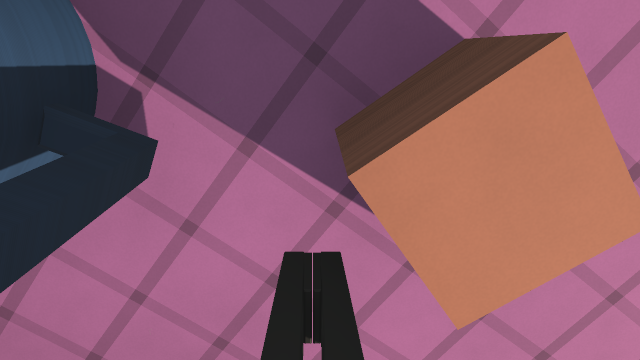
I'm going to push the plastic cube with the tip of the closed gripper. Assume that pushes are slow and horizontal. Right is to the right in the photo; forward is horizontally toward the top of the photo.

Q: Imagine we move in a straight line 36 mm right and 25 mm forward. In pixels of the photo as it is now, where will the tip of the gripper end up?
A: [445, 194]

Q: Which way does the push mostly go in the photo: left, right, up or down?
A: right

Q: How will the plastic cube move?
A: It slides along with almost no turn.
